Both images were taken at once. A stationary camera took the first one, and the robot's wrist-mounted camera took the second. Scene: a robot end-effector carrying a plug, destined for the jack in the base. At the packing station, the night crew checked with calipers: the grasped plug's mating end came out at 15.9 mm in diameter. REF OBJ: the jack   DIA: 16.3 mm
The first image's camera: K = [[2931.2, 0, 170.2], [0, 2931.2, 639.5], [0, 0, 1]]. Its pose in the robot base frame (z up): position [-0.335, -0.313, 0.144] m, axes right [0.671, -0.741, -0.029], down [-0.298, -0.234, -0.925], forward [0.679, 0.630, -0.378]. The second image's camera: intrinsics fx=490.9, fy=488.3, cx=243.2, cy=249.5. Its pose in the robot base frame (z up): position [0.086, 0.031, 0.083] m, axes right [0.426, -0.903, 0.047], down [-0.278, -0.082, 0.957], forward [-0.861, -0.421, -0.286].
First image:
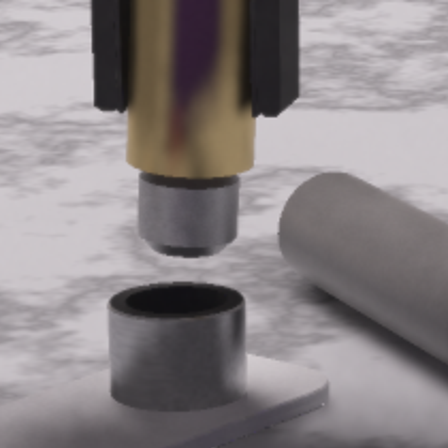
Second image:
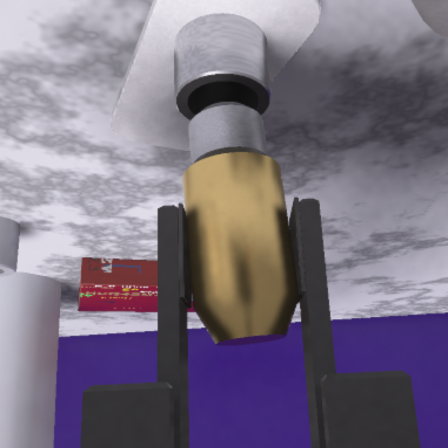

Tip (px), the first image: (186, 248)
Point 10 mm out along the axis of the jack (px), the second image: (224, 141)
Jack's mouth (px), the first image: (176, 300)
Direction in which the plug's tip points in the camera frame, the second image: [-0.11, -0.95, 0.29]
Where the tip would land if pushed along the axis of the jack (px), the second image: (223, 88)
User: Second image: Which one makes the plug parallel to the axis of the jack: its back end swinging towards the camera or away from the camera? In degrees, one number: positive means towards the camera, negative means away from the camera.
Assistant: 0
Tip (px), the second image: (224, 116)
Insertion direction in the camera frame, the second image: [-0.05, -0.96, 0.29]
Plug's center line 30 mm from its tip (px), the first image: (193, 60)
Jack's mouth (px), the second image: (223, 102)
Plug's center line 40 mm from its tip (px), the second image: (246, 299)
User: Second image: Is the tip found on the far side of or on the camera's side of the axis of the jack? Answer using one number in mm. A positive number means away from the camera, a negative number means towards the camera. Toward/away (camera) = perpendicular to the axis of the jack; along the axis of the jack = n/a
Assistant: -5
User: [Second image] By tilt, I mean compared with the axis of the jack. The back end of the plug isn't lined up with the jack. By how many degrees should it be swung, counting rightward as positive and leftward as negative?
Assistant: -4°
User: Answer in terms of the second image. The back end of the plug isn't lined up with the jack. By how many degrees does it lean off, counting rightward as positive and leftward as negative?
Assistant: +4°
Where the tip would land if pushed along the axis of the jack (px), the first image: (187, 291)
